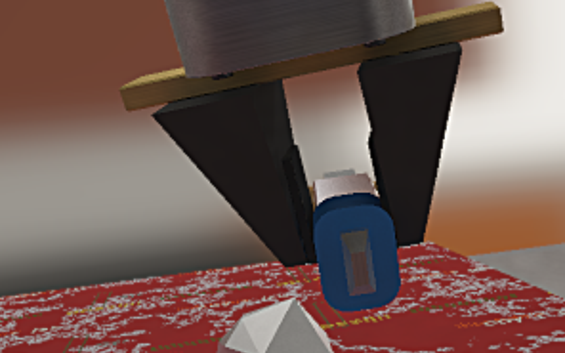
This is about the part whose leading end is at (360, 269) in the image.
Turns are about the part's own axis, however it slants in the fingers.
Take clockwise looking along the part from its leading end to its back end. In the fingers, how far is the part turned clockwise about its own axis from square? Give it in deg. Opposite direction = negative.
4
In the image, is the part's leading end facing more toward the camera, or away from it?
Toward
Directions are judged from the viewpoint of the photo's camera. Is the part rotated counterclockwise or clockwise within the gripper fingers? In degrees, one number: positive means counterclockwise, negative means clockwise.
-4
